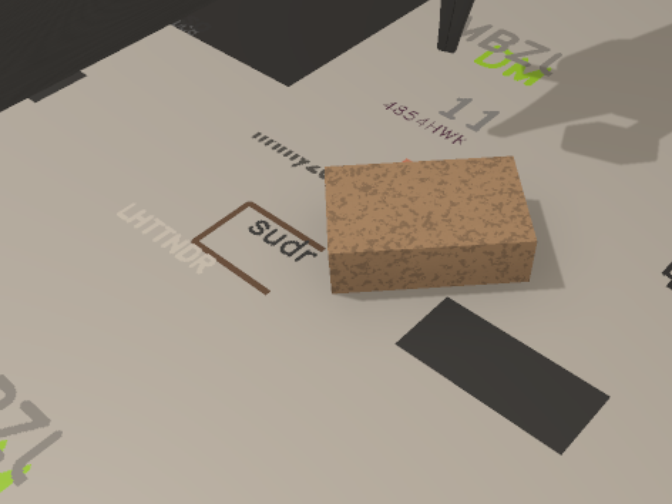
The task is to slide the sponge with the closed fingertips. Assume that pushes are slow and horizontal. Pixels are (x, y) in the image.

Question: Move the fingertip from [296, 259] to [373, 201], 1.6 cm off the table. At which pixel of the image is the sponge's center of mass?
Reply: [424, 223]

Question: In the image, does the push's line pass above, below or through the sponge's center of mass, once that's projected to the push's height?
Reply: Above it

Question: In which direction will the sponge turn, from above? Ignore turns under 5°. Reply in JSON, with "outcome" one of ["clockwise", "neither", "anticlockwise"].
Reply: {"outcome": "clockwise"}
